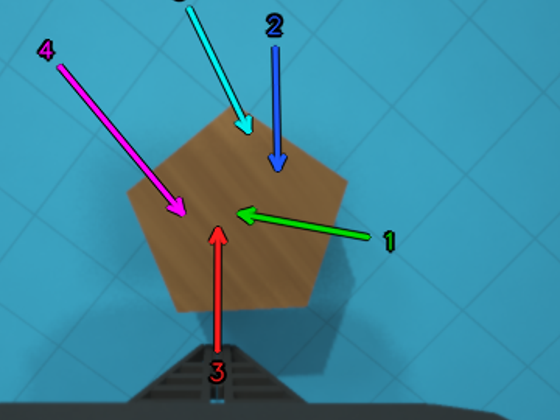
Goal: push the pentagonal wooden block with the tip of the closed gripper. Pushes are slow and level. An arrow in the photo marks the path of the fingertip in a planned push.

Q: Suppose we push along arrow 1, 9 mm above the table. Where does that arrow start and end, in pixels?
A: From [367, 237] to [240, 213]

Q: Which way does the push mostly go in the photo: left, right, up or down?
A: left

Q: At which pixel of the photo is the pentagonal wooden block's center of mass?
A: [236, 213]

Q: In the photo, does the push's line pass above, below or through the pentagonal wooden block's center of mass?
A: Through it

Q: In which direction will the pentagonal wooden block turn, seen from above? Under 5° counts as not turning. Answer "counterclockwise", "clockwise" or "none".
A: none
